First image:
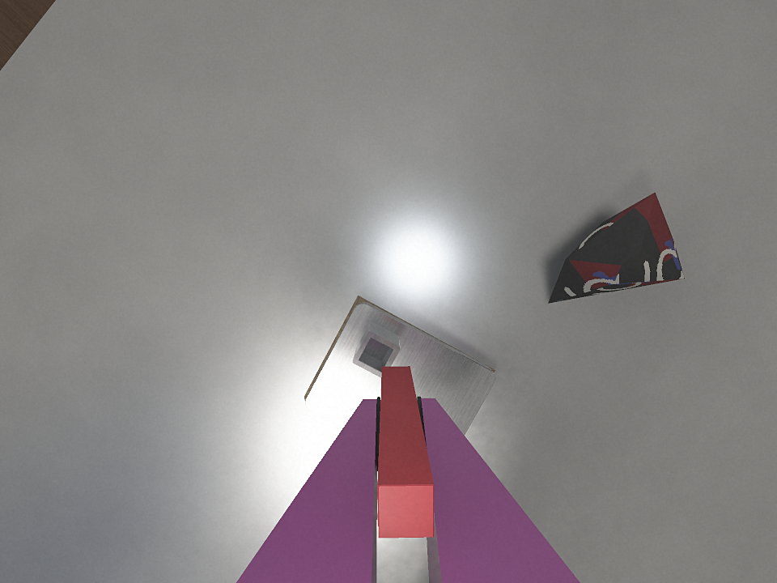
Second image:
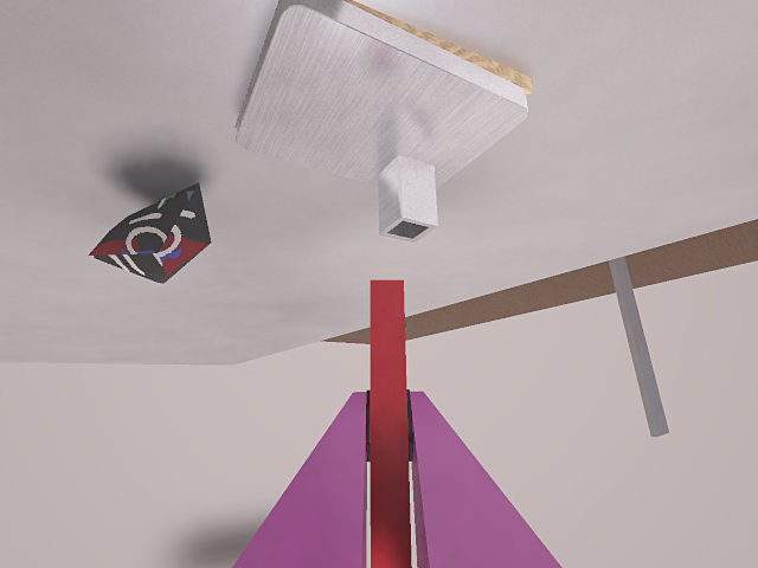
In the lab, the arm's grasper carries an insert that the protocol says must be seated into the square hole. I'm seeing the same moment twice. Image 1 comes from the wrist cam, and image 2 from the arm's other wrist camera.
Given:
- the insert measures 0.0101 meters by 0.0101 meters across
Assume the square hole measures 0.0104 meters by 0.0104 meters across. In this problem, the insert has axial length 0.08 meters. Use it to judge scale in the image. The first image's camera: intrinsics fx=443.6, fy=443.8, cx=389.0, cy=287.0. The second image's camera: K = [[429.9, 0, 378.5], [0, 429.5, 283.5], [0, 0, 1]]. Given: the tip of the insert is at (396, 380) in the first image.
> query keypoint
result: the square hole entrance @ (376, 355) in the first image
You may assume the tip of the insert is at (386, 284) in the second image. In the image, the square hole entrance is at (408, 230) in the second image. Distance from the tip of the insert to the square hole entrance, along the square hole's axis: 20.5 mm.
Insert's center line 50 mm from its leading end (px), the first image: (400, 440)
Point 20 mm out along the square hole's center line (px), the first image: (374, 368)
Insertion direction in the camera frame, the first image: [0.00, -0.09, 1.00]
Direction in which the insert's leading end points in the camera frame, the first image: [-0.01, -0.09, 1.00]
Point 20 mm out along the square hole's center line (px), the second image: (410, 287)
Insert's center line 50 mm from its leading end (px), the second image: (389, 458)
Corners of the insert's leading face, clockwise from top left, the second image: (369, 279), (403, 279), (402, 289), (370, 290)
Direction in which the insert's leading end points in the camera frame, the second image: [-0.01, -0.95, 0.31]
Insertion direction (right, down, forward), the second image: [-0.01, -0.95, 0.32]
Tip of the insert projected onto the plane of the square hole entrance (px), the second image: (385, 225)
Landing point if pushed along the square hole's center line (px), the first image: (395, 364)

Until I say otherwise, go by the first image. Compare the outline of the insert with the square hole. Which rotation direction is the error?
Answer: Counterclockwise

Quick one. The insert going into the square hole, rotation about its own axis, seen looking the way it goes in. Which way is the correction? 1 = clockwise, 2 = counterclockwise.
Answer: 1

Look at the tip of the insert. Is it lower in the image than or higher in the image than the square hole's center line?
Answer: Lower

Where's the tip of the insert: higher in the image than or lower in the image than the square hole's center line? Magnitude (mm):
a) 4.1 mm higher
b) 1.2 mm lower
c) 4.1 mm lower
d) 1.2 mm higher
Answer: c

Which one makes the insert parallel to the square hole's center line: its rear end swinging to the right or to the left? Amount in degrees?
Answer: Left, 0.3°

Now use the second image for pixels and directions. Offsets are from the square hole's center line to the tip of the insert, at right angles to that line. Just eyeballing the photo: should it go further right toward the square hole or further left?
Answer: It should go further right.

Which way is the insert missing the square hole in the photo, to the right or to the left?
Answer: It's missing it to the left.
